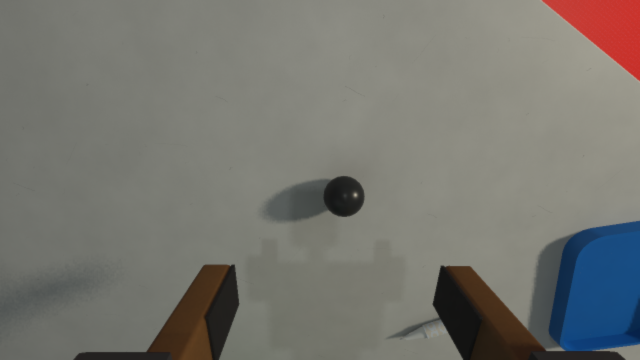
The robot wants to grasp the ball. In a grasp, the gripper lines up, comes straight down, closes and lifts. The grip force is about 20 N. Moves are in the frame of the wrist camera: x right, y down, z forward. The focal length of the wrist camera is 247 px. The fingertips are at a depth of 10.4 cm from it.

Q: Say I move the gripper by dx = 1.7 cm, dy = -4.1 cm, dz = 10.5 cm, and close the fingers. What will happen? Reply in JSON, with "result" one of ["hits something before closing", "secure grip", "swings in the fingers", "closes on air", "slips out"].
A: {"result": "secure grip"}
